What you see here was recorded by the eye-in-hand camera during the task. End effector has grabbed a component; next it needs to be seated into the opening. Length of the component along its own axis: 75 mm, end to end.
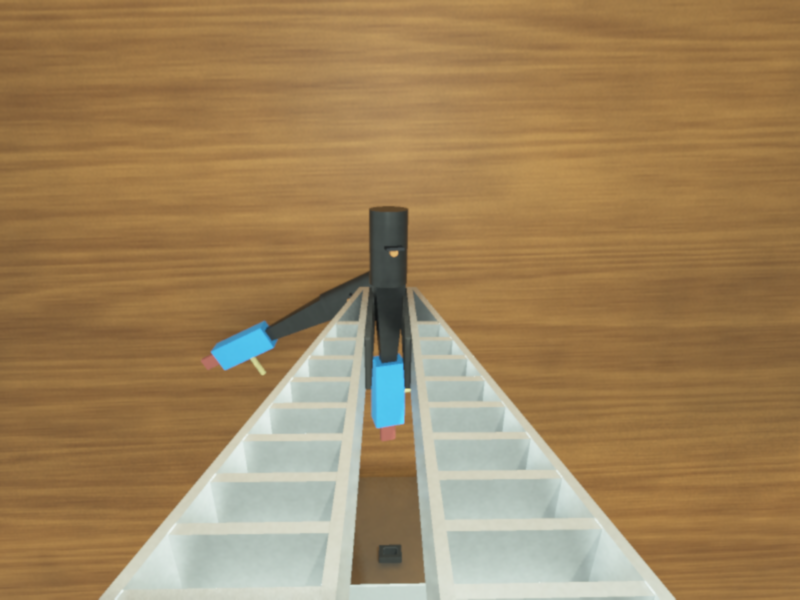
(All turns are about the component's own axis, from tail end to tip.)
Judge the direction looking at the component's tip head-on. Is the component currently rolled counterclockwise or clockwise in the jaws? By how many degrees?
clockwise, 16°
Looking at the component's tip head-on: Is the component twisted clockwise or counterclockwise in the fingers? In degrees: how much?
clockwise, 16°
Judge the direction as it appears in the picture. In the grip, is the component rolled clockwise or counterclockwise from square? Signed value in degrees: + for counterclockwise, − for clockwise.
16
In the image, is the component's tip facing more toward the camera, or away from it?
away
